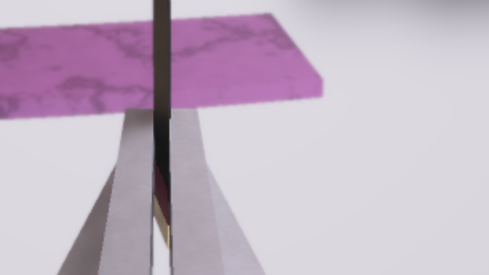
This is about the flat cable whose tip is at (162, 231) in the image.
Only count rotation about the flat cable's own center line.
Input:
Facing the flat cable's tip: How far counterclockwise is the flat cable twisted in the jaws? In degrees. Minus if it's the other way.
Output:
-11.0

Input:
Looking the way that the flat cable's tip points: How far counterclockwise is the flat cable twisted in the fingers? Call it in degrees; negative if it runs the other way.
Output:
11.0
